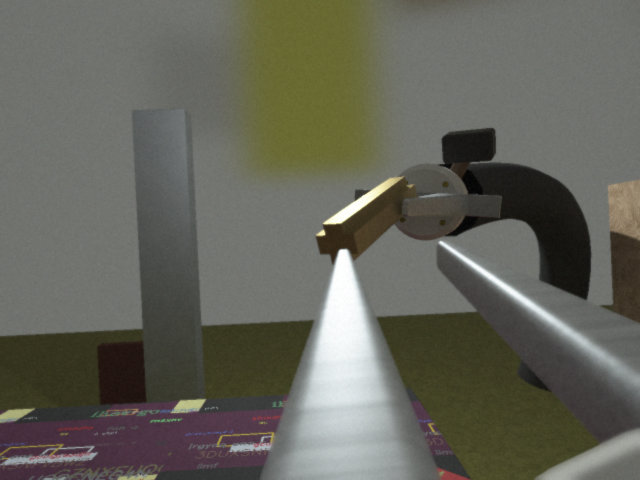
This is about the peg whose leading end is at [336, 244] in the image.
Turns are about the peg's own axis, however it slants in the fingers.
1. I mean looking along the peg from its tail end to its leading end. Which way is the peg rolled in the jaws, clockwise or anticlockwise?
clockwise
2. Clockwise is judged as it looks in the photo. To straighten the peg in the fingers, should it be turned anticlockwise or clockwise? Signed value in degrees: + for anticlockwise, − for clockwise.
-10
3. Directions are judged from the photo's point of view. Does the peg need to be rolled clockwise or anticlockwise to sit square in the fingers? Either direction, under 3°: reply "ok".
clockwise
